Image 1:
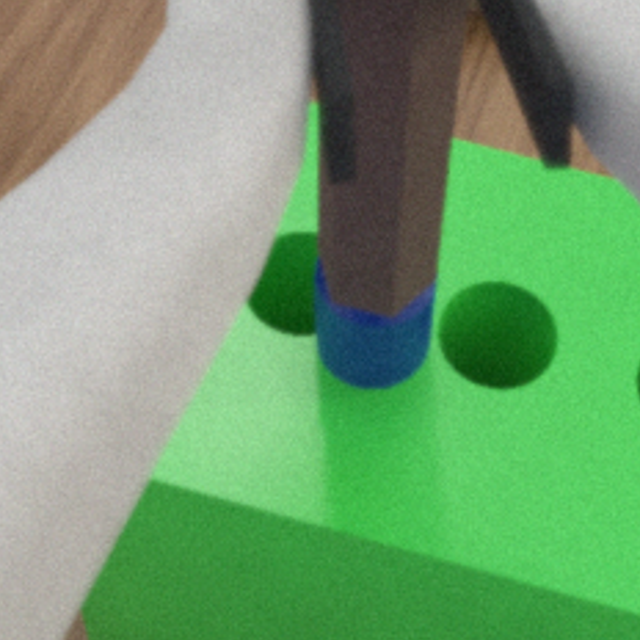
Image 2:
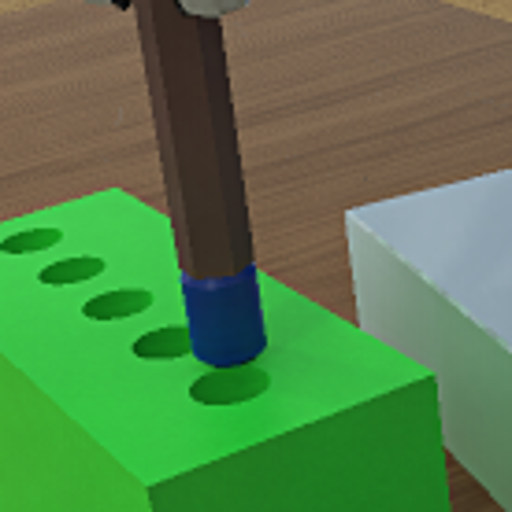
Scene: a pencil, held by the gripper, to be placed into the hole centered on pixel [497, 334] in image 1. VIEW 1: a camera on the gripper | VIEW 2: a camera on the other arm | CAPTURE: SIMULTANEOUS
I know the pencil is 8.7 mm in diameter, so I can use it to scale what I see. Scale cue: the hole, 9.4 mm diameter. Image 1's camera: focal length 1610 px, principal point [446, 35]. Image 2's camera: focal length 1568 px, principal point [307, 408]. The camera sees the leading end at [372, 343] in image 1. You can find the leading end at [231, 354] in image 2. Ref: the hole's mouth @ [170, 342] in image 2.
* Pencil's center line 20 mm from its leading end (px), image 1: [380, 199]
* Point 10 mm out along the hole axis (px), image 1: [513, 267]
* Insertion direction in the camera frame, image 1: [-0.09, 0.63, 0.77]
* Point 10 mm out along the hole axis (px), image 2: [155, 266]
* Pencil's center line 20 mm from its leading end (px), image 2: [206, 194]
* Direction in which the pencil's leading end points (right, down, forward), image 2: [0.11, 0.87, 0.48]
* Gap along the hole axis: 0.2 mm
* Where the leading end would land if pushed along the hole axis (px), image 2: [231, 356]
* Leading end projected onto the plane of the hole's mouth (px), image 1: [372, 344]

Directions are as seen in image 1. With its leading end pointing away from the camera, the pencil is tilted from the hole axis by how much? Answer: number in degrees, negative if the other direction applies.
0.4

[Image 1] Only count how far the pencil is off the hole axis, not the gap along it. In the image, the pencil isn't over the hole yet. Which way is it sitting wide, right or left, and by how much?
Left, 9.3 mm

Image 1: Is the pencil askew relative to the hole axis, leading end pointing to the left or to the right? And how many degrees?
1.3 degrees right

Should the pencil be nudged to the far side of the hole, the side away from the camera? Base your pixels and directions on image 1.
Yes

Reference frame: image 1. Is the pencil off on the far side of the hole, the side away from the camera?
No
